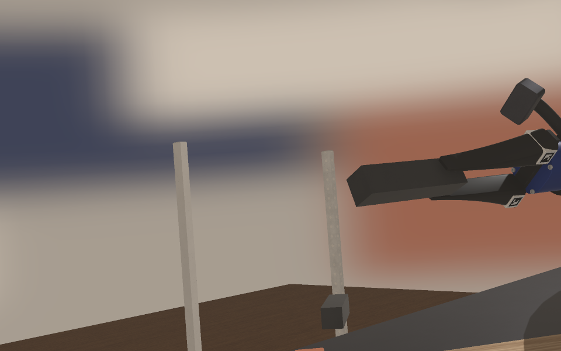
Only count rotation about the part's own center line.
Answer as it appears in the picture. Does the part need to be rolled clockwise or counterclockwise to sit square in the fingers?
counterclockwise
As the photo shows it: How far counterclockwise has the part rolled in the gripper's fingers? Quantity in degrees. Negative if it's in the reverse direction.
-19
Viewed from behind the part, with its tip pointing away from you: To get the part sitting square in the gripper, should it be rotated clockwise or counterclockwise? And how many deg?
19° clockwise
